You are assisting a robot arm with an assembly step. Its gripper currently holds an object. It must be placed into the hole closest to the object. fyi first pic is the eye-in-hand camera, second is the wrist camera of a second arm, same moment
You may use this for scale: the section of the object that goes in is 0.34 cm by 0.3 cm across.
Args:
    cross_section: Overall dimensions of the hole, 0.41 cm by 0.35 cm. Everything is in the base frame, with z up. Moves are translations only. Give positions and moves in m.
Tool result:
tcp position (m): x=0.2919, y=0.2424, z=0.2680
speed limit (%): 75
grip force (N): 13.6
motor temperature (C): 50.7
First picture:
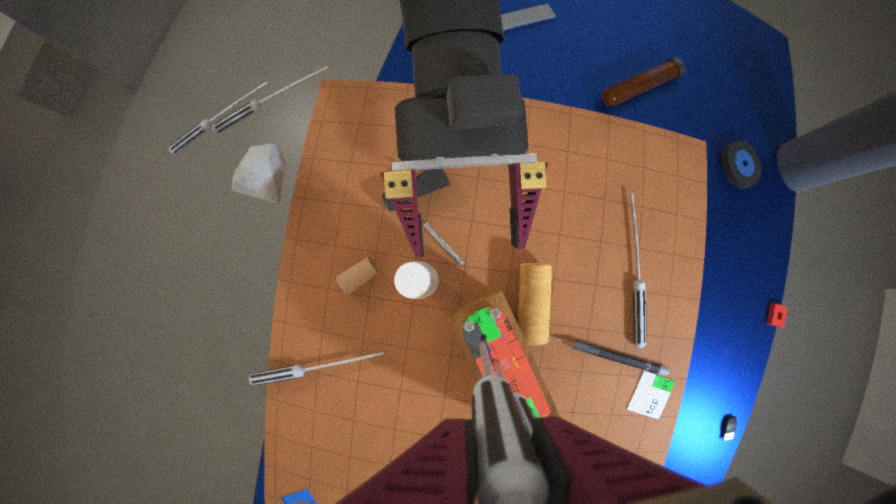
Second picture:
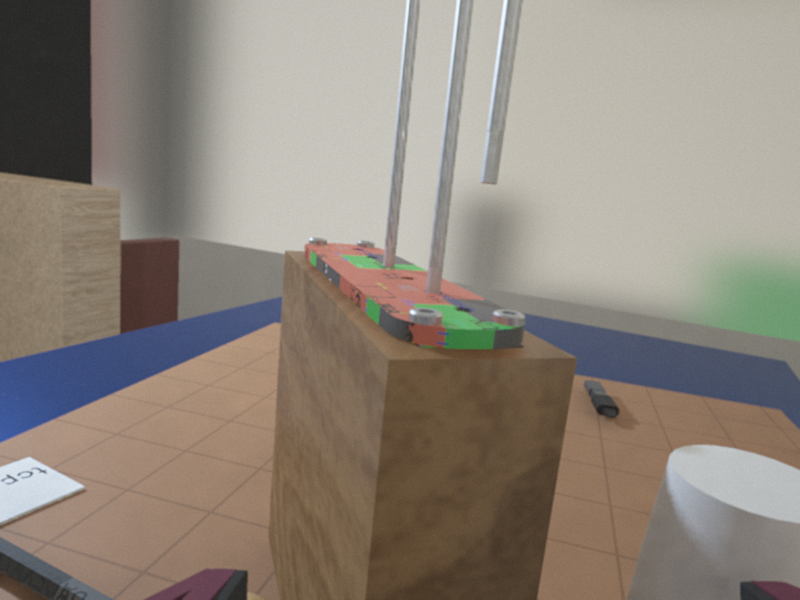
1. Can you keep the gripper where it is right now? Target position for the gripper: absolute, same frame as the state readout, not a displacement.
x=0.2919, y=0.2424, z=0.2680
